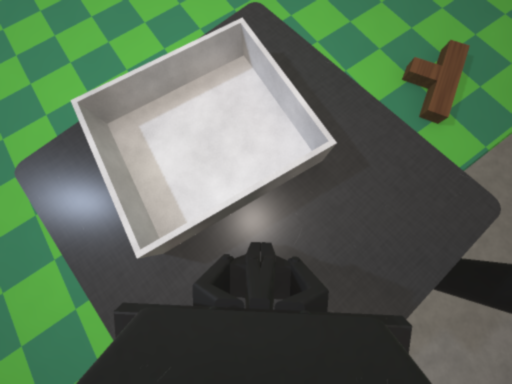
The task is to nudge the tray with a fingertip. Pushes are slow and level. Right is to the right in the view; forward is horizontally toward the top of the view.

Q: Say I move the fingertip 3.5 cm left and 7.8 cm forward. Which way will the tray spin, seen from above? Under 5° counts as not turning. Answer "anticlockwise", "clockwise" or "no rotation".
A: no rotation
